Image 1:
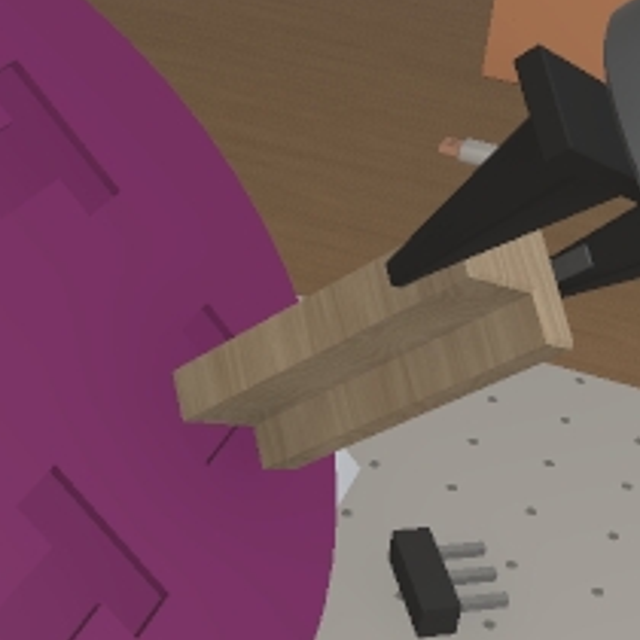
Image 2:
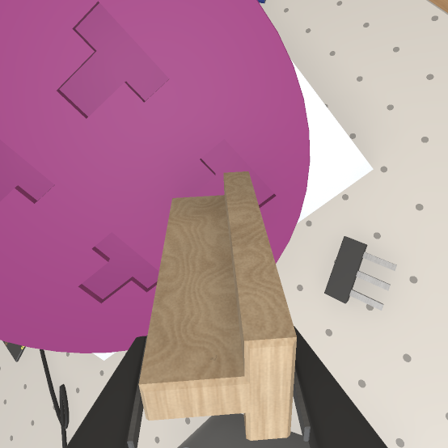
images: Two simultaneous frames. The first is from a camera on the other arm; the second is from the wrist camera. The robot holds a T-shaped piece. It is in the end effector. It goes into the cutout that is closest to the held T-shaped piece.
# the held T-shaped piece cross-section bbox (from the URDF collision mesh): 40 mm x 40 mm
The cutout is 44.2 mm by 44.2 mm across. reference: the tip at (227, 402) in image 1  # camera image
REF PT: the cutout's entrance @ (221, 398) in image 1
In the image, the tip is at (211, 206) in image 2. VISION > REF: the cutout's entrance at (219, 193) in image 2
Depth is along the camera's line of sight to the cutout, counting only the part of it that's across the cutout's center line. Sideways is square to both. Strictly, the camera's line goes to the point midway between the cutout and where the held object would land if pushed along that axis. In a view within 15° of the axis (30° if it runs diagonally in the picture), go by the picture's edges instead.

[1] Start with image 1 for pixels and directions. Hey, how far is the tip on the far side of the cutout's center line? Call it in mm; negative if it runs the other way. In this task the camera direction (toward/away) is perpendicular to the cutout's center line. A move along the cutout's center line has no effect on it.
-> -6
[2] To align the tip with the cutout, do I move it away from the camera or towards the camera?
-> away
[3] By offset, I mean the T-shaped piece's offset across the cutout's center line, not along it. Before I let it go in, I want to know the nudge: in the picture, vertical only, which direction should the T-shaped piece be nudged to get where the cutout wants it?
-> Up
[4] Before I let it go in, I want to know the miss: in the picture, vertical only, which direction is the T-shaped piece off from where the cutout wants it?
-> Down
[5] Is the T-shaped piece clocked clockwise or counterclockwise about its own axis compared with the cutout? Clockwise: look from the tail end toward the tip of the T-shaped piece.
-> clockwise
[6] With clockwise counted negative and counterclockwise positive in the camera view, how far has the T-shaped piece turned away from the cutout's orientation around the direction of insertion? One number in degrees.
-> -38°
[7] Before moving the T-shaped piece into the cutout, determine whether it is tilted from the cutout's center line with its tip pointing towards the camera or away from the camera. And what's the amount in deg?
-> 0°
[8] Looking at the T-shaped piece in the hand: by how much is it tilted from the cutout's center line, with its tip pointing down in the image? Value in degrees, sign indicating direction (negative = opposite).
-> -1
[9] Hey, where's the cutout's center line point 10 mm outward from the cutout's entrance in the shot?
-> (244, 385)
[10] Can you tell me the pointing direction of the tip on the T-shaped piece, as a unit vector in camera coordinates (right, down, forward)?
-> [-0.74, 0.31, 0.60]
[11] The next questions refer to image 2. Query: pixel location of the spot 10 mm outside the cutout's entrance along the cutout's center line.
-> (220, 202)
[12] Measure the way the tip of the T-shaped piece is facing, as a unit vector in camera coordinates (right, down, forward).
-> [-0.05, -0.39, 0.92]
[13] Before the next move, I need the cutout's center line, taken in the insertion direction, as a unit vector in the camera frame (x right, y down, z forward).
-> [-0.04, -0.37, 0.93]
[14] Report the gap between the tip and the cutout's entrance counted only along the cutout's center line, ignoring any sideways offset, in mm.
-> 7 mm
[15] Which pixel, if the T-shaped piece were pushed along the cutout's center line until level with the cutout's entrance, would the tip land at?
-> (211, 200)
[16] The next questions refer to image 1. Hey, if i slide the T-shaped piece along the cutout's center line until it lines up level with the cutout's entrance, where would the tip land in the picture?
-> (211, 411)
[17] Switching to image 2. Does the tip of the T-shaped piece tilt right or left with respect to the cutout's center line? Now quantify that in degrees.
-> left, 1°
